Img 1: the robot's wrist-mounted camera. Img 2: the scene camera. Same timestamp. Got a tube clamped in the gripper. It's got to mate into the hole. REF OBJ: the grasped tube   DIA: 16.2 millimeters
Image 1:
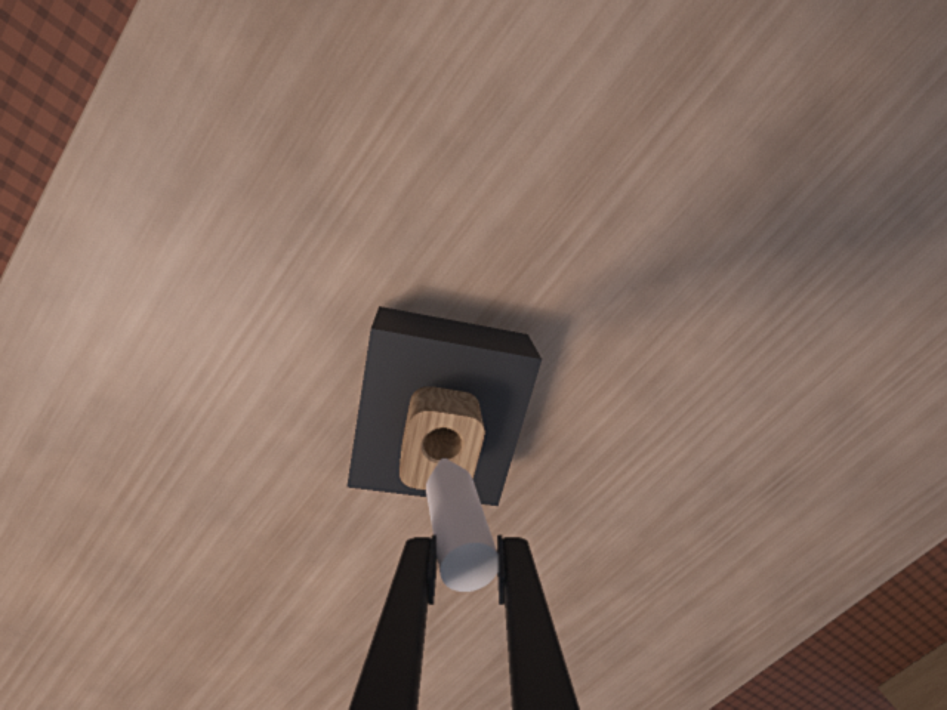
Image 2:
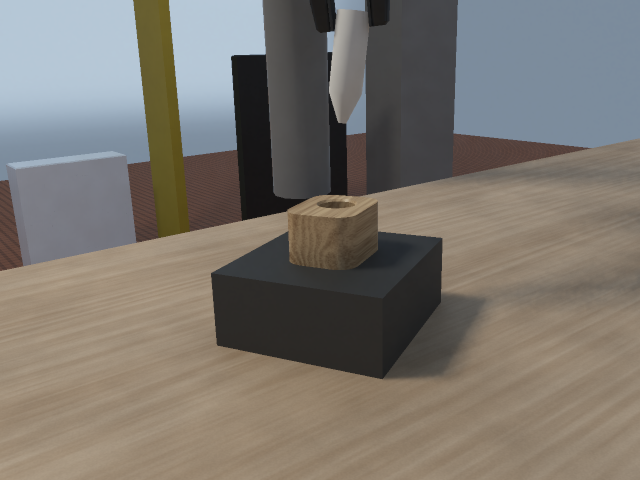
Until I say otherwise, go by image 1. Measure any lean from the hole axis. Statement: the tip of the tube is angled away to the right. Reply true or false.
false
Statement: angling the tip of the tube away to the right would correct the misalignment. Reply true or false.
true
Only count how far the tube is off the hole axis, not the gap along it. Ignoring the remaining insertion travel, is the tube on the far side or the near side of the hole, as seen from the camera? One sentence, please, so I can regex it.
It is on the near side.
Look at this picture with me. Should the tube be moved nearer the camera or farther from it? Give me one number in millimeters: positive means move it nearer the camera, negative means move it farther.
-16.5 mm
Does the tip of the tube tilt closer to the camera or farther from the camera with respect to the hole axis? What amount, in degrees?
3° farther
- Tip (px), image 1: (443, 463)
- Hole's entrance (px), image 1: (442, 445)
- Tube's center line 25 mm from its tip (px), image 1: (454, 505)
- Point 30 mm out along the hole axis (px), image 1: (444, 487)
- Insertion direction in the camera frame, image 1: [-0.08, -0.38, 0.92]
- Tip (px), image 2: (342, 122)
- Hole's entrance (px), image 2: (337, 203)
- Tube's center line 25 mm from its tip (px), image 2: (347, 70)
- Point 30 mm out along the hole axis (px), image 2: (335, 141)
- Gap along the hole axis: 36.8 mm
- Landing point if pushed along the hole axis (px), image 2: (343, 195)
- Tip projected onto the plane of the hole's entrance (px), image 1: (441, 413)
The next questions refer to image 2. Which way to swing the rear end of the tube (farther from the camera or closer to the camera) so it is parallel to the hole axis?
Closer
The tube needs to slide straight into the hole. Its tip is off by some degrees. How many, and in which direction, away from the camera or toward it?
2 degrees, toward the camera.
